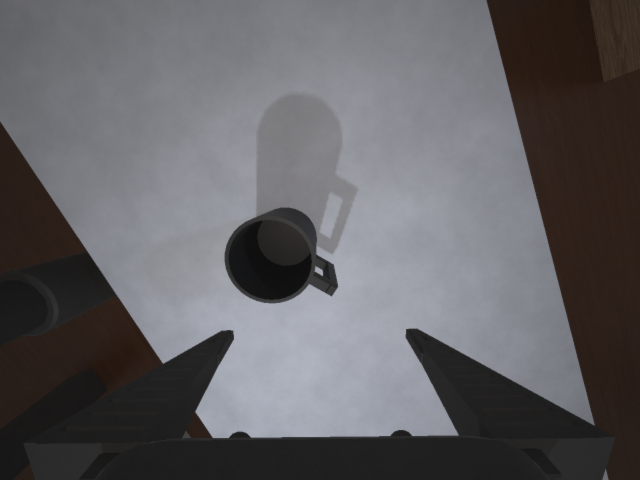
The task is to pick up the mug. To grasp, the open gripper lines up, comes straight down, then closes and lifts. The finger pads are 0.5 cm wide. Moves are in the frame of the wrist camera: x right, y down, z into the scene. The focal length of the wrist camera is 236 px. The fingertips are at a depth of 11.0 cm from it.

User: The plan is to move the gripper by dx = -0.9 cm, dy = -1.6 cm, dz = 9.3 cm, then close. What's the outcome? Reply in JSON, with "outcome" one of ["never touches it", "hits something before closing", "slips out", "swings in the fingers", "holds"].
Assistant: {"outcome": "never touches it"}
